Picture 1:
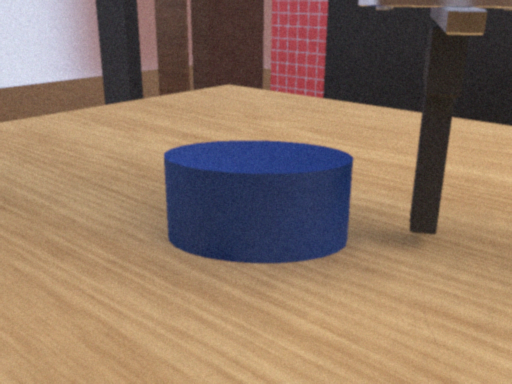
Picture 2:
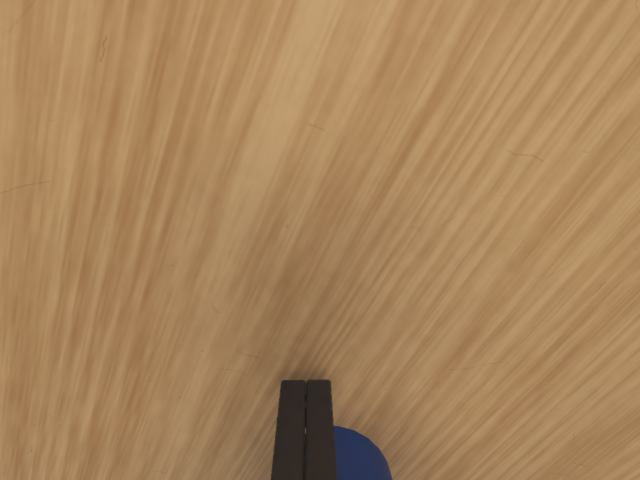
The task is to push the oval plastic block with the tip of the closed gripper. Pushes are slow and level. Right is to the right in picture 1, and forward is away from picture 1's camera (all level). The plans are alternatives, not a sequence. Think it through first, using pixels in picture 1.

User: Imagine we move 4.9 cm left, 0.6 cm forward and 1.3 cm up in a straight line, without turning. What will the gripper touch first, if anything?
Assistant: Path of the gripper's tip: (422, 225) to (304, 190)
Height above the table: 0.8 cm to 2.0 cm
After 2.7 cm, a finger hits the oval plastic block at (350, 160).
Answer: The oval plastic block

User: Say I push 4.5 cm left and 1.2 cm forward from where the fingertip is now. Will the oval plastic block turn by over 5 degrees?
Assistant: Center of mass: (257, 197)
Path: (422, 225) to (311, 213)
Looking along the push, its line passes 1.5 cm right of the center of mass.
Pushing on the right turns it counterclockwise.
Answer: Yes

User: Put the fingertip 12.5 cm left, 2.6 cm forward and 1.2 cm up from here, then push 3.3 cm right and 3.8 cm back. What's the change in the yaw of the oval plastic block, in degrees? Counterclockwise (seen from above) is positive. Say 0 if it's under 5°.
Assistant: Center of mass: (257, 197)
Path: (130, 175) to (195, 207)
Looking along the push, its line passes 2.9 cm right of the center of mass.
Pushing on the right turns it counterclockwise.
Answer: 25
